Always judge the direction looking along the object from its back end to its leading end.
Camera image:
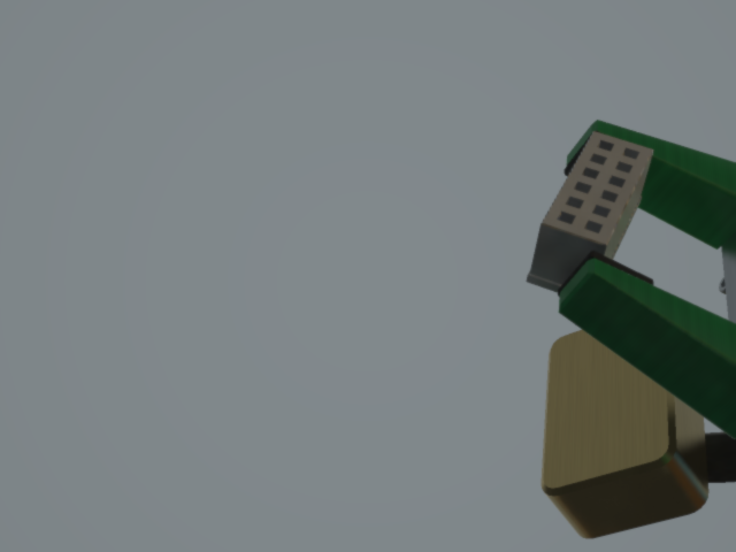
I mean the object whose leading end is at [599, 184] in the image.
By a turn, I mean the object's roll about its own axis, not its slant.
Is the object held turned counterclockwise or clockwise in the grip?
counterclockwise
